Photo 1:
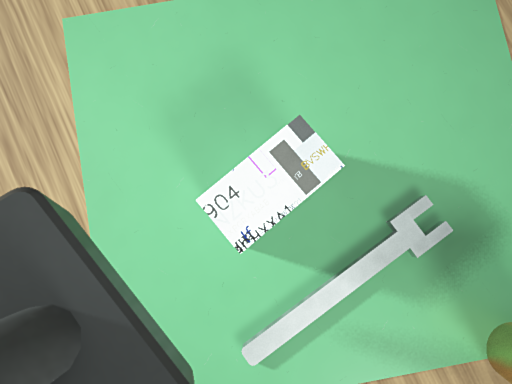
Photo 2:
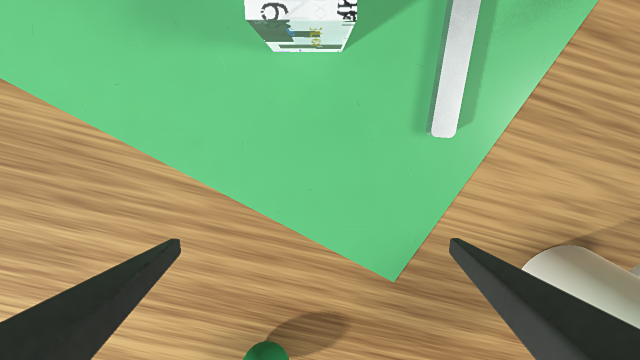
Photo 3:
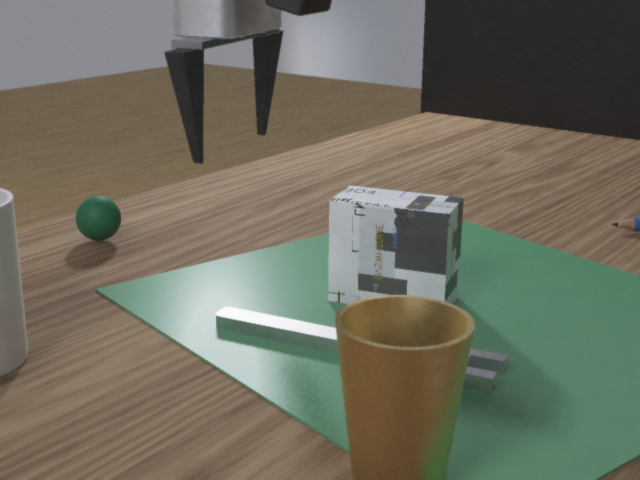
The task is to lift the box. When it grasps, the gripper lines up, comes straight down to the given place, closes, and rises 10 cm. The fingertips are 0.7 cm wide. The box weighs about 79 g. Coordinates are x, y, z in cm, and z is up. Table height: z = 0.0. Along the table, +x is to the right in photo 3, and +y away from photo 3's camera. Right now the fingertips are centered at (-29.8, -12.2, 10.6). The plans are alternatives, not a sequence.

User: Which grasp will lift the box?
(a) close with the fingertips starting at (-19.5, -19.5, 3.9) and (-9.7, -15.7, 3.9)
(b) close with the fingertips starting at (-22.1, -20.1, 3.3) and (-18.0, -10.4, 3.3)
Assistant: (b)

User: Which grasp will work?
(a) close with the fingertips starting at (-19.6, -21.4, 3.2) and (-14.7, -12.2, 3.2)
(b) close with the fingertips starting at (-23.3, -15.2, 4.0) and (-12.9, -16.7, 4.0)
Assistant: (a)

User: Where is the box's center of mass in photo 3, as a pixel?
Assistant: (395, 249)

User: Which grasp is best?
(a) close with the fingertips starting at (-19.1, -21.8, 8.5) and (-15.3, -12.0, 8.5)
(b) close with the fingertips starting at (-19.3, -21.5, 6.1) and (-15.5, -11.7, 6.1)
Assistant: (b)

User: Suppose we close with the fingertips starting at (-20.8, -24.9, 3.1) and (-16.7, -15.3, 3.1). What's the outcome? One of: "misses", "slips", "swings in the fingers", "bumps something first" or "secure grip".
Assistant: bumps something first

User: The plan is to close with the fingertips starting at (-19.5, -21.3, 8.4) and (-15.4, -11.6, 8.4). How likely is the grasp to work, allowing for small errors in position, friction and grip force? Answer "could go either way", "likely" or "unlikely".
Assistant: unlikely

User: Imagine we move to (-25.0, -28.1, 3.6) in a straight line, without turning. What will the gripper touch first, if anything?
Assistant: Nothing
